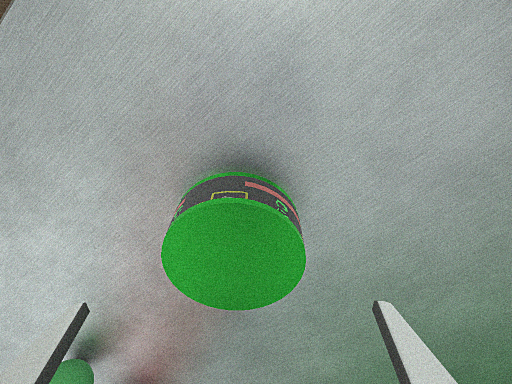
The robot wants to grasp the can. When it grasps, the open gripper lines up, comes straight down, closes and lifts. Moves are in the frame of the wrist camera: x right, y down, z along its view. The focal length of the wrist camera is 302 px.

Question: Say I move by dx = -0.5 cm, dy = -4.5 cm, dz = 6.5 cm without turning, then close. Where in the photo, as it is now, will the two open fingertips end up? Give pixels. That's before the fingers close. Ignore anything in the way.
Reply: [141, 185] and [318, 182]

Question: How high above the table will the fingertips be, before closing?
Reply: 1.7 cm

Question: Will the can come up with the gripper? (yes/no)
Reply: no

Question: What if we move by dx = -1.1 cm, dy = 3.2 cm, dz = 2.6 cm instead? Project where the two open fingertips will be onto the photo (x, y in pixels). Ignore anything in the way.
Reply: [96, 356] and [325, 355]

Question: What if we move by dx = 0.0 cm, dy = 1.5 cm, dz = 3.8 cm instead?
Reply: [132, 307] and [341, 306]

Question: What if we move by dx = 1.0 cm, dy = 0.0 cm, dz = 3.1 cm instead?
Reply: [148, 282] and [369, 280]
